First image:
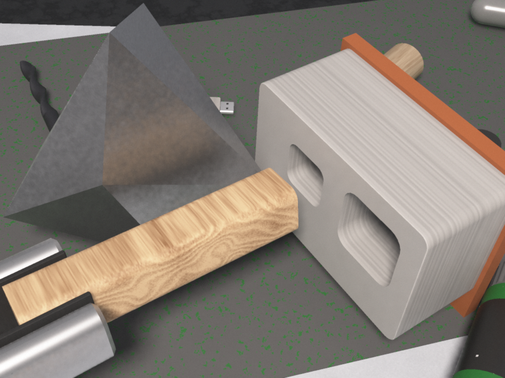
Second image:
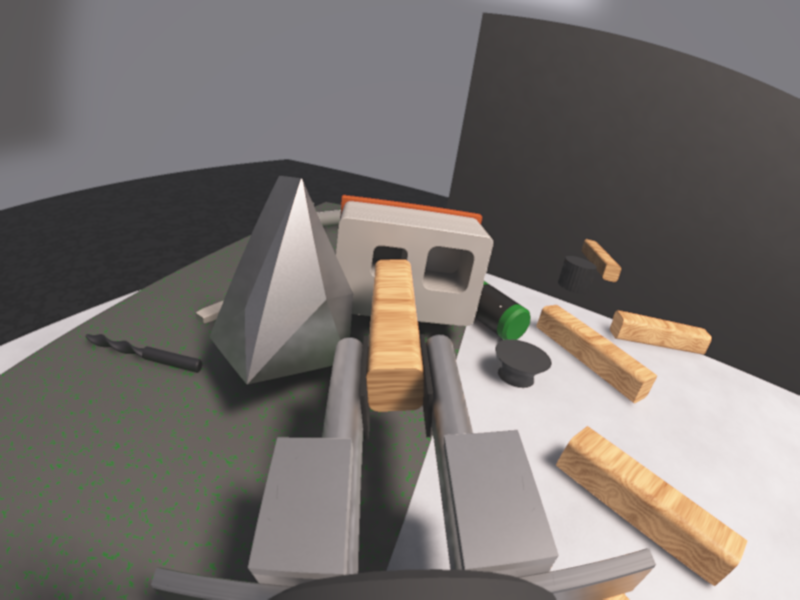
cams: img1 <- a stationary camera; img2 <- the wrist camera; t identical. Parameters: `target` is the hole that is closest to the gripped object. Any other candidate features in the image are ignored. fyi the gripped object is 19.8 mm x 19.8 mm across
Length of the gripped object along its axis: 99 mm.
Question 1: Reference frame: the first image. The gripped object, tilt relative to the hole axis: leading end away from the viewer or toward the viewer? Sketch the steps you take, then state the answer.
If it were straight, the gripped object would be seen about 65° from end-on
It's seen about 66° from end-on
Its rear end leans 66 - 65 = 1° away from the viewer, so its leading end points toward the viewer
Final answer: Toward
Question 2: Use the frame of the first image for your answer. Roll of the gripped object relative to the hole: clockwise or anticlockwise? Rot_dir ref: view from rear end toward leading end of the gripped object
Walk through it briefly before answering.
Across its leading end, its midline runs from [267, 184] to [298, 213]
Matched to the hole, that would run from [267, 181] to [297, 216]
So it's rolled about 10° anticlockwise
Final answer: Anticlockwise
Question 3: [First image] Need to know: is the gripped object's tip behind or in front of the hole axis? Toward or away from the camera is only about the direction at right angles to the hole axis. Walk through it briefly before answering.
The first image: leading end at [282, 198], hole at [304, 175]
The second image: leading end at [393, 276], hole at [389, 262]
Let g be the gap along the axis, d the offset away from the first image's camera, and s the offset downward in the first image
s ≈ 3.9 mm
In the first image it looks 10.9 mm out along the axis: 0.88 g + 0.47 d = 10.9
In the second image it looks 1.6 mm across the axis (right is positive): -0.73 d + 0.68 s = 1.6
Solving: g = 11.6 mm, d = 1.4 mm
Final answer: Behind
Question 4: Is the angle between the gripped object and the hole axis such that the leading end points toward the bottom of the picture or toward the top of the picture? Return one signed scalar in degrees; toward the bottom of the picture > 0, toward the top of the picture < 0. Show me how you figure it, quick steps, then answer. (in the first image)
Leading end at [282, 198]
50 mm back along its center line: [160, 255]
If it were straight, that would be at [162, 257]
The difference has a component of 2.4 px toward the top of the picture
At about 2.96 px/mm, that's 2.4 / 2.96 = 0.8 mm
Its rear end leans asin(0.8 / 50) = 1° that way, so its leading end points toward the bottom of the picture
Final answer: 1
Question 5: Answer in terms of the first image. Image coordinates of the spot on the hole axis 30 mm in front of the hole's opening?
[236, 208]
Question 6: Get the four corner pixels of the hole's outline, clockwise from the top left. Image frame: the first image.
[290, 139], [324, 174], [318, 211], [286, 177]
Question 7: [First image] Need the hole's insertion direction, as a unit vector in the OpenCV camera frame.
[0.83, -0.39, 0.40]
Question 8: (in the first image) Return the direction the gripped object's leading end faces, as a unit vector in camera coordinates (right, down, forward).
[0.84, -0.38, 0.37]
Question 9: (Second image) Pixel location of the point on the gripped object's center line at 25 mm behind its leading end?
[393, 296]
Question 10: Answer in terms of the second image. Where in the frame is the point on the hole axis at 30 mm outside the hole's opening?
[390, 284]
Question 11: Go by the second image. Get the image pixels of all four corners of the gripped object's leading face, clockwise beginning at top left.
[374, 260], [410, 259], [410, 291], [376, 292]
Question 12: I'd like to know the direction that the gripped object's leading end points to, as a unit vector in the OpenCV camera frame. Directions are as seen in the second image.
[-0.04, -0.46, 0.89]
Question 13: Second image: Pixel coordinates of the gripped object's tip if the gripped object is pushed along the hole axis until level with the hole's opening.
[392, 268]
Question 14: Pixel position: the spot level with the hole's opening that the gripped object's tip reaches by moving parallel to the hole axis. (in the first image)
[307, 186]
